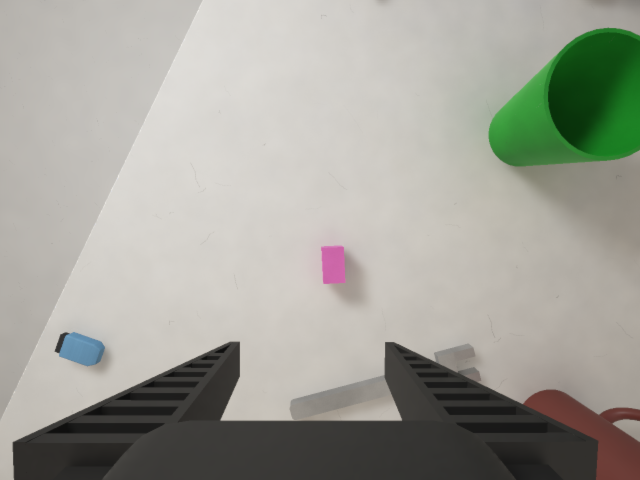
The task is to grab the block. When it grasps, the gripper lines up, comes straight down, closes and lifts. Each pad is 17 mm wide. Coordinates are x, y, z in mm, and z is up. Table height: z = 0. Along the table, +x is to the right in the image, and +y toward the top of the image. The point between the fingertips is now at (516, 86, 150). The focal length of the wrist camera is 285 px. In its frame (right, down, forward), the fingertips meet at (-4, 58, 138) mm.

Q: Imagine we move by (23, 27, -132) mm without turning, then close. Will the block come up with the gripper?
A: Yes.

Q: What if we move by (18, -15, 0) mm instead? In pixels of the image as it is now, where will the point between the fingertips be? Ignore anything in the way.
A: (350, 389)

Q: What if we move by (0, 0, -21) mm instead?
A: (312, 342)

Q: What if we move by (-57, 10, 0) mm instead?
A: (194, 339)

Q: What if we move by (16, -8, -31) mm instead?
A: (339, 348)

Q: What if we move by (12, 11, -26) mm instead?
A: (333, 319)

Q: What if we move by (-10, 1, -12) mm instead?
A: (292, 346)

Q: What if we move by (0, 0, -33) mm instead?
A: (312, 333)

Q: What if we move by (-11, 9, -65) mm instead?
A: (298, 305)
